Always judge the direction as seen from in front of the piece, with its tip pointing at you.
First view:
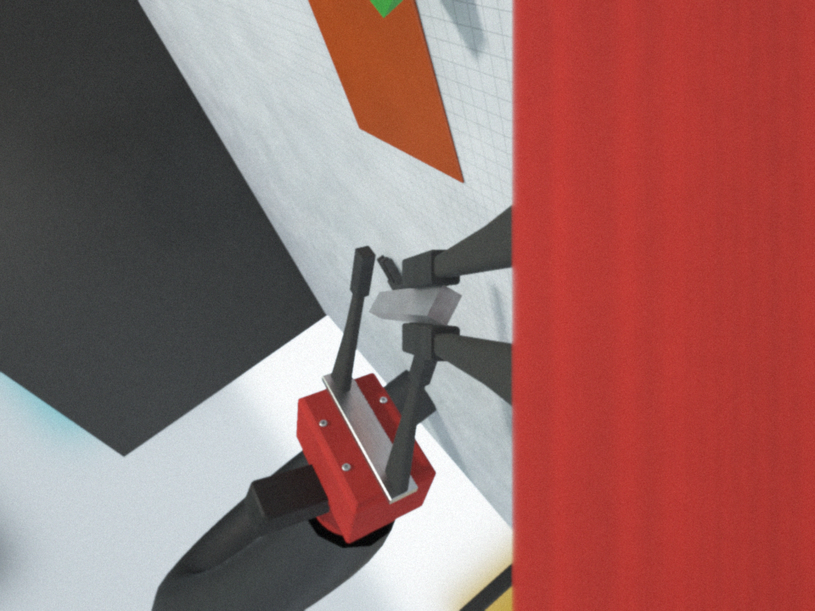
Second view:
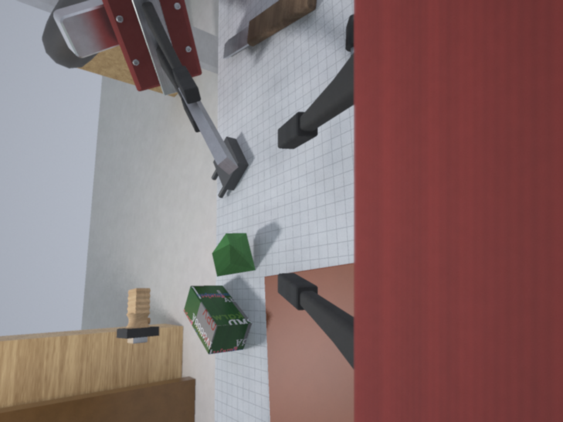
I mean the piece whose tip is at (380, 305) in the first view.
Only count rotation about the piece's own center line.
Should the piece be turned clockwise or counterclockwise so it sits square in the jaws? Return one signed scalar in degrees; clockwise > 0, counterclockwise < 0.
29
